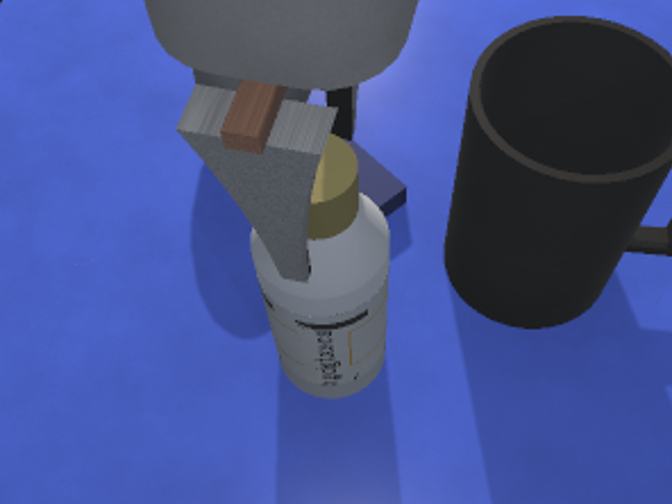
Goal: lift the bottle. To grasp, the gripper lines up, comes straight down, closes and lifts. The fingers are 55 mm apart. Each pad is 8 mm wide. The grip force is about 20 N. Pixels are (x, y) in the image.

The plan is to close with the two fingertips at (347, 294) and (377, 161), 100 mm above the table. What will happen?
It slips out as the fingers close.
